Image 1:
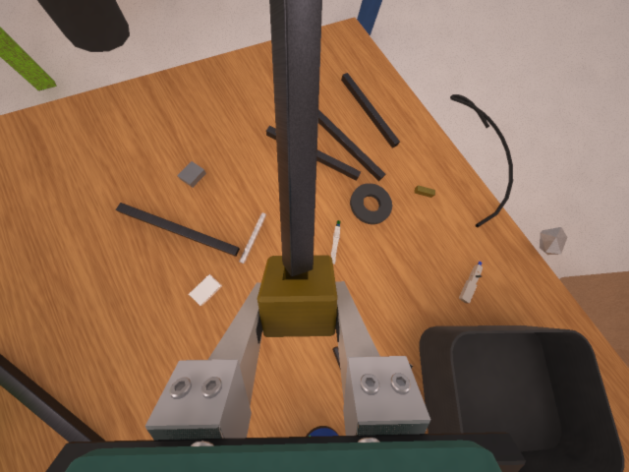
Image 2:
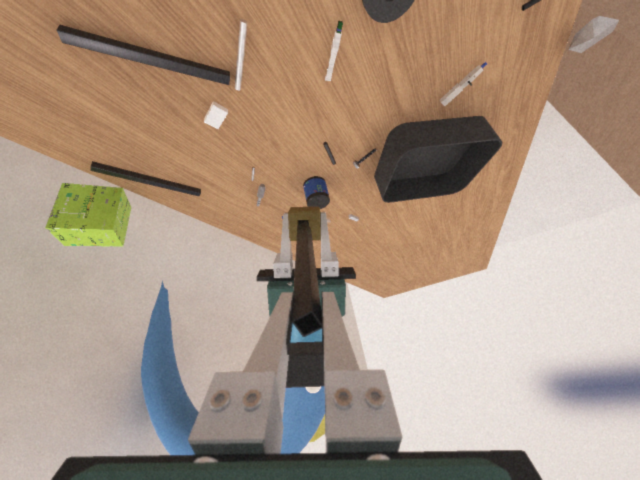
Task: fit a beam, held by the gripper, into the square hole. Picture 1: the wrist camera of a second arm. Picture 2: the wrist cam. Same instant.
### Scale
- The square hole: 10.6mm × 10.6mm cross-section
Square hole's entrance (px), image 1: [295, 271]
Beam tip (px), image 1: [297, 266]
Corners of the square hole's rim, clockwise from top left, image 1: [284, 264], [308, 264], [307, 279], [282, 280]
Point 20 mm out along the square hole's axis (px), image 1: [293, 231]
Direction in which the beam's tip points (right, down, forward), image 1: [-0.03, 0.86, 0.52]
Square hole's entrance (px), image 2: [303, 225]
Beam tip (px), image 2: [304, 227]
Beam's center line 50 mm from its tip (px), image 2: [304, 247]
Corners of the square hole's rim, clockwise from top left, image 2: [297, 220], [308, 219], [308, 230], [297, 230]
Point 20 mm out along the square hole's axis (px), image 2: [302, 231]
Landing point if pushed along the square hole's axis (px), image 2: [304, 226]
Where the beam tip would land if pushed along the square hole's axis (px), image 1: [297, 273]

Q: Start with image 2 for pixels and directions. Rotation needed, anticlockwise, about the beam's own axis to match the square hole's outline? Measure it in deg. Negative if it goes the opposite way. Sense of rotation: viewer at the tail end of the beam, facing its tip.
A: -28.1

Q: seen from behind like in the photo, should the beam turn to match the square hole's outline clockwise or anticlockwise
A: clockwise

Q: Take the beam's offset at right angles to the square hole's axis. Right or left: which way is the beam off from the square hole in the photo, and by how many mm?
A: Right, 1 mm

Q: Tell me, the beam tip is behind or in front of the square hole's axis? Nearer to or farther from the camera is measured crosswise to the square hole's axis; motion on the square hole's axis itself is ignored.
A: Behind

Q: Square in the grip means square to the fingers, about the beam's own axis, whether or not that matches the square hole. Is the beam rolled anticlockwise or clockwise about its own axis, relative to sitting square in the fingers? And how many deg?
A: Anticlockwise, 28.0°

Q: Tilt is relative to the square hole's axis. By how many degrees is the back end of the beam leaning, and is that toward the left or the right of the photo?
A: 2.3°, toward the right.

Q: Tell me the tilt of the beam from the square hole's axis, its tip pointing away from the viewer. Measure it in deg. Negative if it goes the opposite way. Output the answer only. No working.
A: -0.7

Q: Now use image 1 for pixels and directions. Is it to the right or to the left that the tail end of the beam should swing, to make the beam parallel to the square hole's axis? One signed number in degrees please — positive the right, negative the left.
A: -2.1

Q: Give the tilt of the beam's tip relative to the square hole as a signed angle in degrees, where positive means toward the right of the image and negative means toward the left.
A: -2.1°
